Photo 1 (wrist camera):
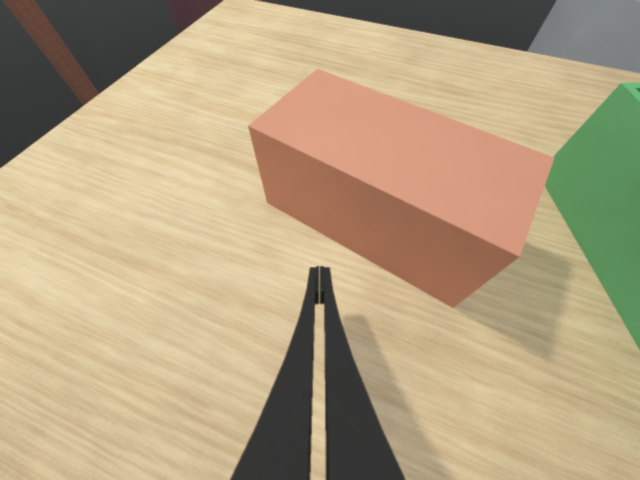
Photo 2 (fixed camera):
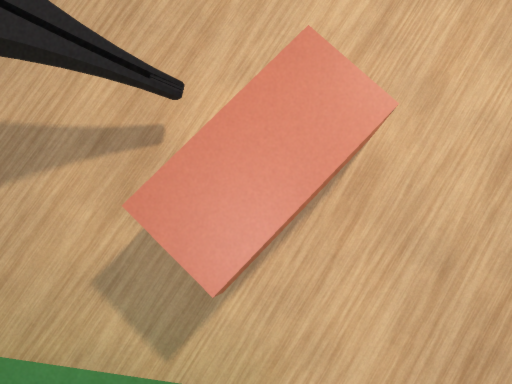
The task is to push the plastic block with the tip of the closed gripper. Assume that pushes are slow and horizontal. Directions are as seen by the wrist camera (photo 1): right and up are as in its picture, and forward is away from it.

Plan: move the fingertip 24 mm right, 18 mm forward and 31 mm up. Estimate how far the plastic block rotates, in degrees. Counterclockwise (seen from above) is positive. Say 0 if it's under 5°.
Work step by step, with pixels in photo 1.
The push goes from (319, 272) to (372, 200).
In photo 1, it goes mostly up.
The center of mass is at (383, 184).
The push's line passes through the center of mass.
Pushing up, through the center of mass, slides it with almost no turn.
Answer: 0

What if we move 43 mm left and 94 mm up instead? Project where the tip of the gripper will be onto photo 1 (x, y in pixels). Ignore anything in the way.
(211, 32)

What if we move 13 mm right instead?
(352, 272)

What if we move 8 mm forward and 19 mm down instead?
(319, 315)
